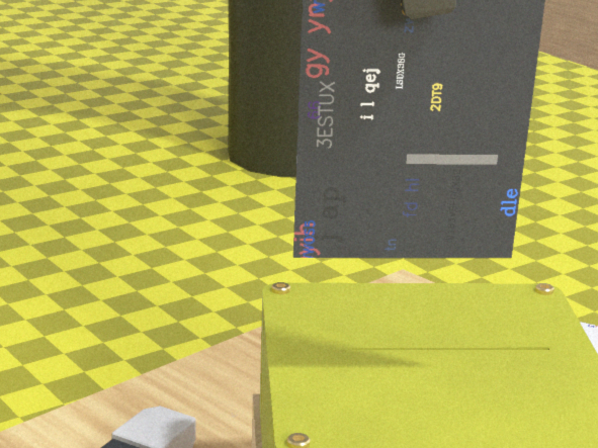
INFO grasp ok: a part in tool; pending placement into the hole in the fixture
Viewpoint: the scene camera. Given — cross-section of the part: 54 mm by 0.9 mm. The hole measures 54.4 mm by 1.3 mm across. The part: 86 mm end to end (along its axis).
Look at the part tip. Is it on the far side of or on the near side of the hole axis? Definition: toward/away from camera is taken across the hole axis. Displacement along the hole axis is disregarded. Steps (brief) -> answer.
Leading end at (402, 257), hole at (450, 348)
Gap along the axis ≈ 36.8 mm
Pushed straight in, it lands at (393, 388)
Its miss has a component of 44.7 px to the near side
Scale that way ≈ 1.81 px/mm
Offset = 44.7 / 1.81 = 24.7 mm
Final answer: Near side
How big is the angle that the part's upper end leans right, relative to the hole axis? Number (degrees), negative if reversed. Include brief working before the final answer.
Leading end at (402, 257)
50 mm back along its center line: (418, 65)
If it were straight, that would be at (416, 59)
The difference has a component of 2.9 px right
At about 4.39 px/mm, that's 2.9 / 4.39 = 0.7 mm
Its upper end leans asin(0.7 / 50) = 1° that way, so its leading end points left
Final answer: 1
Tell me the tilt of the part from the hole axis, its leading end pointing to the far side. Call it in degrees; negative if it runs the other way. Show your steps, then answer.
If it were straight, the part would be seen about 66° from end-on
It's seen about 61° from end-on
Its upper end leans 66 - 61 = 5° to the near side, so its leading end points to the far side
Final answer: 5
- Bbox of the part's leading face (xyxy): [298, 256, 506, 258]
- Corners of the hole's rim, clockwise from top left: (355, 347), (544, 347), (546, 349), (355, 349)
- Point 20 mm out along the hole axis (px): (456, 282)
